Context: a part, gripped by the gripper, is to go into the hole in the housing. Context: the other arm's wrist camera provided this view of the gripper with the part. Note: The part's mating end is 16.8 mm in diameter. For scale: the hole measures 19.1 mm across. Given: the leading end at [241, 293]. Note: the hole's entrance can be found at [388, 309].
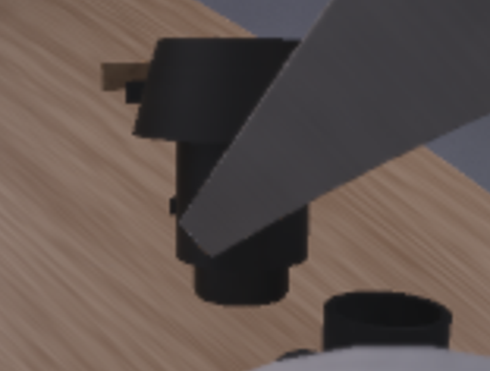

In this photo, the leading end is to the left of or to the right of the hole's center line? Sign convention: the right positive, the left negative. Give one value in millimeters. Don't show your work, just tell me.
-26.0
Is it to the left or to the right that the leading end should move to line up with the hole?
Right
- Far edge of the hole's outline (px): [384, 293]
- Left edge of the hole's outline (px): [334, 306]
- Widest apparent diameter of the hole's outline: 108 px
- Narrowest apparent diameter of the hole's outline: 32 px
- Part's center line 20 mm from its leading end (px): [243, 181]
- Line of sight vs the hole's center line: 73°
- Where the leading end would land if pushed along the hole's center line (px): [241, 298]
